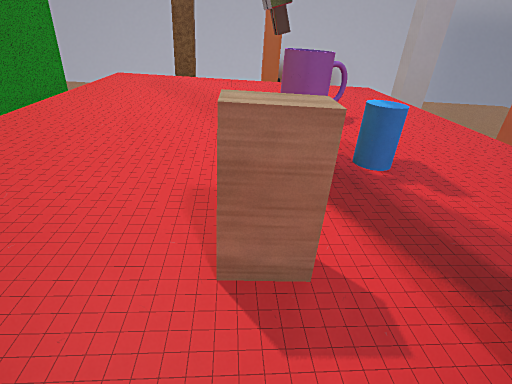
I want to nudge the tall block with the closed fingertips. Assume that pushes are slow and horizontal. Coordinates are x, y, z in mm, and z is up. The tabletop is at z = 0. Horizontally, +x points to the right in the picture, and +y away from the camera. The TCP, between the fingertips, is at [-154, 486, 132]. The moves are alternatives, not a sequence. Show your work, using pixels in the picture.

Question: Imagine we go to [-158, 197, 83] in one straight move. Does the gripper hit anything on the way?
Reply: Path of the gripper's tip: [282, 33] to [322, 200]
Height above the table: 132 mm to 83 mm
After 202 mm, a finger hits the tall block at [291, 93].
Answer: Yes

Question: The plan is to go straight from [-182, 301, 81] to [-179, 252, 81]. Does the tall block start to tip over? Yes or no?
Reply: Center of mass: [269, 193]
Path: [252, 119] to [256, 145]
The push is 81 mm up, and the edge of the base is 17 mm past the center of mass.
Tipping takes table friction over about 0.2, and most tables have more.
Answer: Yes
